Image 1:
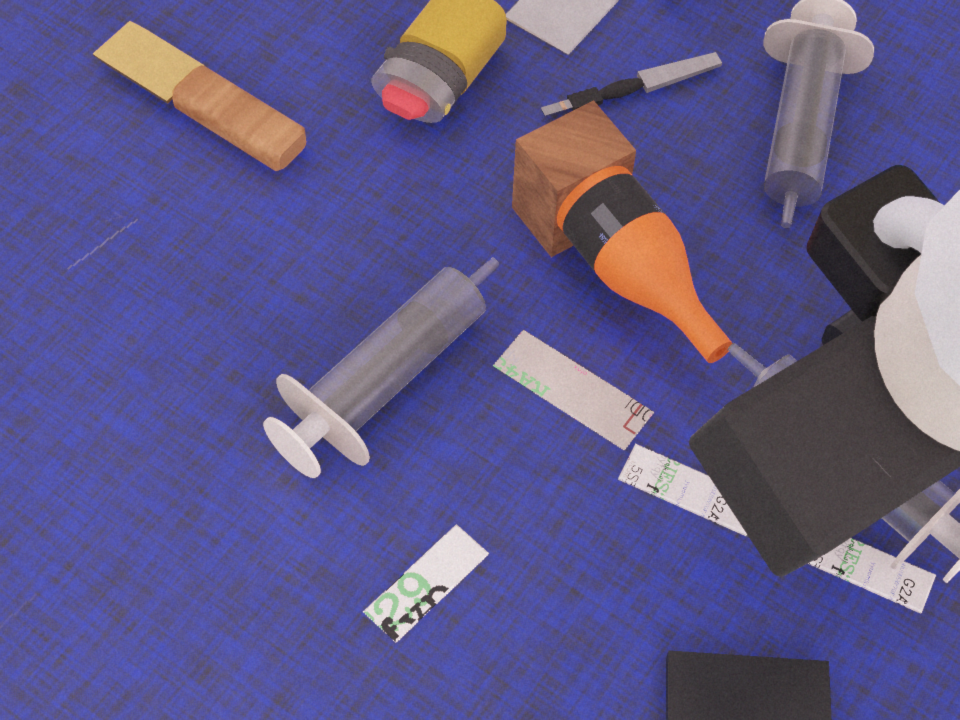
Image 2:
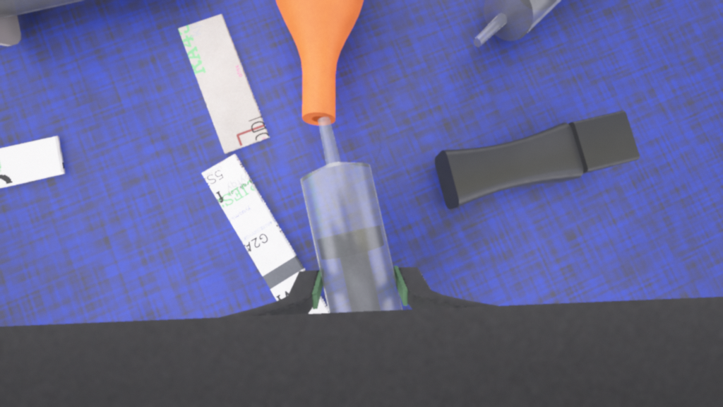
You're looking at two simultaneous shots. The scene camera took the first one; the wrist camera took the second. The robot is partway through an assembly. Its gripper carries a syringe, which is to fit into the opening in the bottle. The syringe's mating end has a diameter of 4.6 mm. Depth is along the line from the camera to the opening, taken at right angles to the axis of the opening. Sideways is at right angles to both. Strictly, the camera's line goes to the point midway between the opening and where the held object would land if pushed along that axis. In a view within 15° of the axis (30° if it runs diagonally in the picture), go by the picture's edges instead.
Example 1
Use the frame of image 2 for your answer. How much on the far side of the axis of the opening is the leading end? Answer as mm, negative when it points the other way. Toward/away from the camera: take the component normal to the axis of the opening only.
-5.6
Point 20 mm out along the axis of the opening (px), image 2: x=318, y=178
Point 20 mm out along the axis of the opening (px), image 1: x=754, y=394
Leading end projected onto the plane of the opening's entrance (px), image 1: x=727, y=341
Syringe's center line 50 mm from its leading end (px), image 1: x=840, y=440
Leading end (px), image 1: x=730, y=346
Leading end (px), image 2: x=323, y=119
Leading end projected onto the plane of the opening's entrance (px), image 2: x=323, y=112
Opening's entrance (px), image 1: x=719, y=352
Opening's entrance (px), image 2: x=319, y=119
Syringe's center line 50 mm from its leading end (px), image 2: x=358, y=275

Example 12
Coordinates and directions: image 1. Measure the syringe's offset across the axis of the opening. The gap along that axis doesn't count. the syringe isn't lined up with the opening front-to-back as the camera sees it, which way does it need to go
back, away from the camera
